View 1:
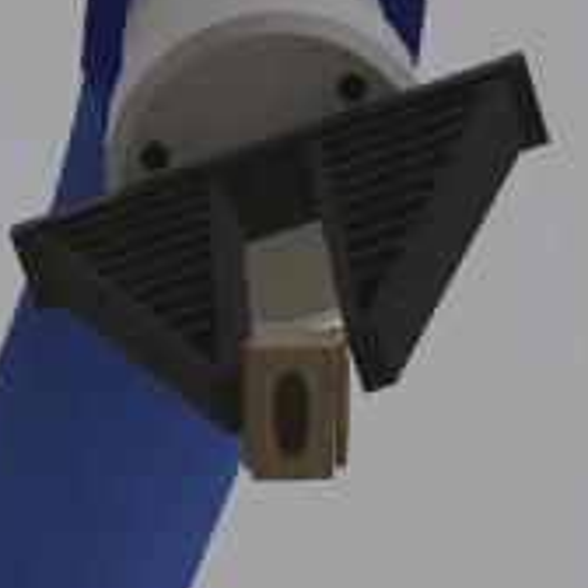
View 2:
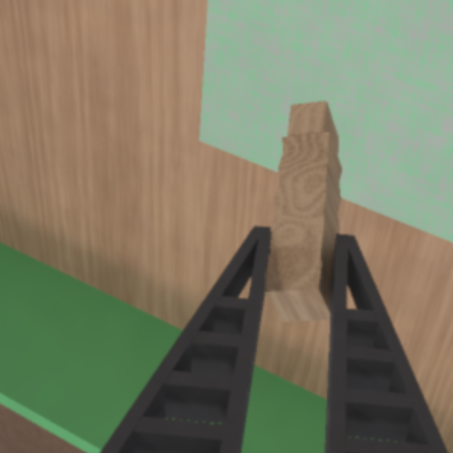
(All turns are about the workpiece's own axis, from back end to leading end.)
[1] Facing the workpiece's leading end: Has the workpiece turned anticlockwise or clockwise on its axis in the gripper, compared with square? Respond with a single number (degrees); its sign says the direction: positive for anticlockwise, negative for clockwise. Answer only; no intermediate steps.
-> -17

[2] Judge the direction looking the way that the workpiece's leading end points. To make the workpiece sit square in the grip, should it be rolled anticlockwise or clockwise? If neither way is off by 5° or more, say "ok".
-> clockwise

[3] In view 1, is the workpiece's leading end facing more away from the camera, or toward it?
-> toward

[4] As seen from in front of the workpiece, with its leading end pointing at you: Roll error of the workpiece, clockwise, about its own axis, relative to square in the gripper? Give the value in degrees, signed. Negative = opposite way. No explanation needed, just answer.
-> 17

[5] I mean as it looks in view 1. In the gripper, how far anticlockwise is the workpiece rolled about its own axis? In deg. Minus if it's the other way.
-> -17
